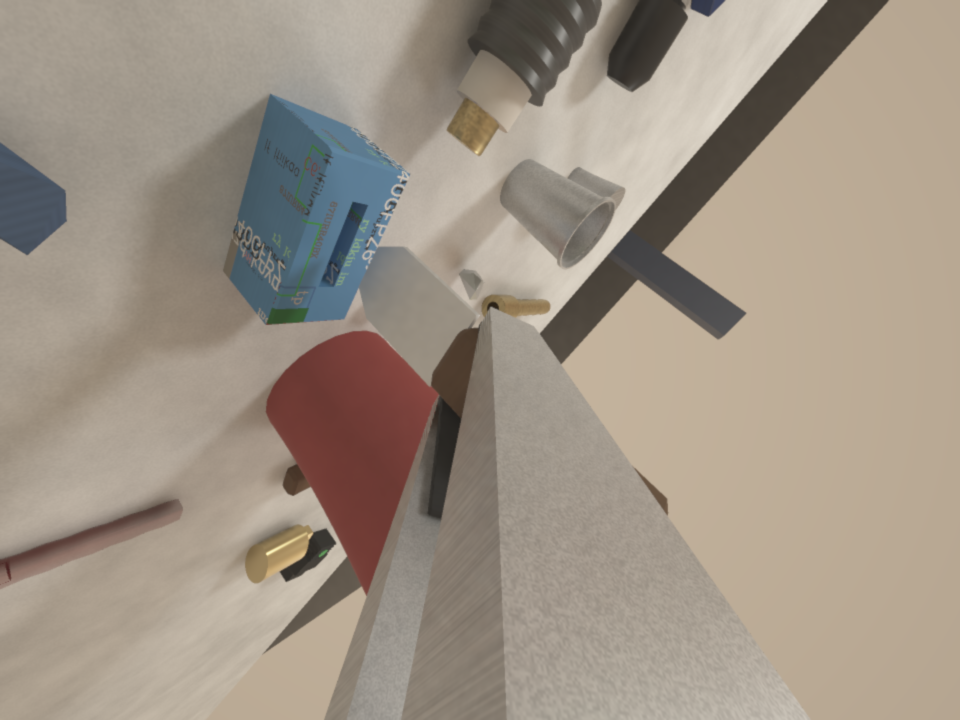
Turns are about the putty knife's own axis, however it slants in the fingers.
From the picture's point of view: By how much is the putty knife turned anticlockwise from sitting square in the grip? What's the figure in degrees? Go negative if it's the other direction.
-7

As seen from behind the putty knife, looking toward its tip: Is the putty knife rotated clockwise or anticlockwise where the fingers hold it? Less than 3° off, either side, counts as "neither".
clockwise

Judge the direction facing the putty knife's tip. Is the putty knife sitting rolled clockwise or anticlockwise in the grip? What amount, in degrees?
7° anticlockwise
